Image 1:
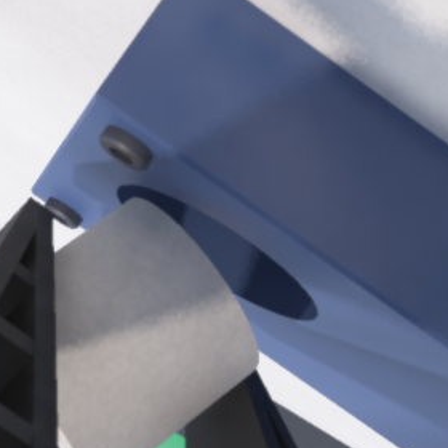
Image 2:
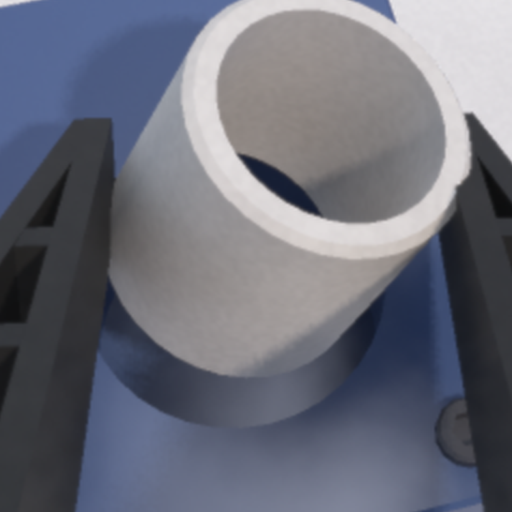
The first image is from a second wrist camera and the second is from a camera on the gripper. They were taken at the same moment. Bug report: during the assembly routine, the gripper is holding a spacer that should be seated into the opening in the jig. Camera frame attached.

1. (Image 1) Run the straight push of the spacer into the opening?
Not yet. Tilt the spacer's rear end 20° right and 5° farther from the camera, pivoting on its leading end. Then push it straight in.
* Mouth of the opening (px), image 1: [214, 254]
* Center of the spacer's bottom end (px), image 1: [190, 284]
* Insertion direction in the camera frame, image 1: [0.54, -0.80, 0.28]
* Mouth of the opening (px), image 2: [235, 278]
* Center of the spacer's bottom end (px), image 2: [234, 246]
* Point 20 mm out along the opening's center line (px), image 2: [229, 174]
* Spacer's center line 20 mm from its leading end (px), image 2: [319, 131]
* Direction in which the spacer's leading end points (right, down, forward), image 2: [-0.37, 0.59, 0.72]
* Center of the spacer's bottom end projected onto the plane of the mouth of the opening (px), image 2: [235, 266]
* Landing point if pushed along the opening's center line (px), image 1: [210, 253]
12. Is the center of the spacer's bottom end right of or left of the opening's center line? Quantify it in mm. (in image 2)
Right, 0.1 mm
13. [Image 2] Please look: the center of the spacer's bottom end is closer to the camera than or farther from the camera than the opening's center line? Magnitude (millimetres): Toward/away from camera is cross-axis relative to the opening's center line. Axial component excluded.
Farther, 1.1 mm
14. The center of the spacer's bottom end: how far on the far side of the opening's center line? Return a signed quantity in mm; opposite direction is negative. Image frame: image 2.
1.1
